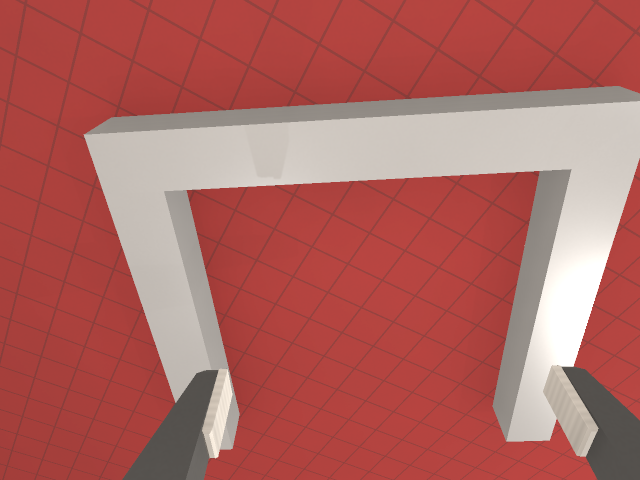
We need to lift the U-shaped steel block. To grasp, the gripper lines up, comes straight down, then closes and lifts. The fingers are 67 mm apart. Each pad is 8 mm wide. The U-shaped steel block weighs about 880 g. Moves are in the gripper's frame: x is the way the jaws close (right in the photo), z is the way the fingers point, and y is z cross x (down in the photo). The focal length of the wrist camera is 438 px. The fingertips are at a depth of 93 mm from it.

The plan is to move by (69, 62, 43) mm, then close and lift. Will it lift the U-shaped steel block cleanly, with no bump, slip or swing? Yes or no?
No

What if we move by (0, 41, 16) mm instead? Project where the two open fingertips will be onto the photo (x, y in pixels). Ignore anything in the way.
(259, 434) and (489, 432)
